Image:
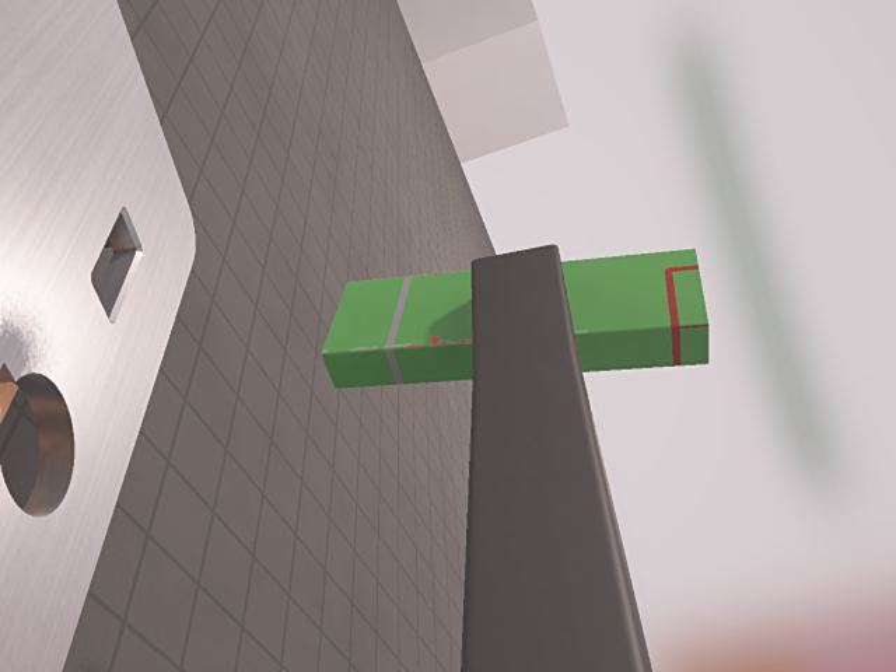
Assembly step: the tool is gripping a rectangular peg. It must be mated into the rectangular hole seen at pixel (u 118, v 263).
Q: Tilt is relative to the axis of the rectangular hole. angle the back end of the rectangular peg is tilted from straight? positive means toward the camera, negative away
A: +12°
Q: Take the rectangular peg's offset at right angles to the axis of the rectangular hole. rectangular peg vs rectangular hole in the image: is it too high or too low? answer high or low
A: low
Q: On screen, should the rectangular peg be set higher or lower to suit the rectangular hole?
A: higher
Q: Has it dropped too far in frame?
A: Yes
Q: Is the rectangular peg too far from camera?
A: Yes
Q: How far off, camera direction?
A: 3.8 mm too far from the camera.
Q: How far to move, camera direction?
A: 3.8 mm toward the camera.
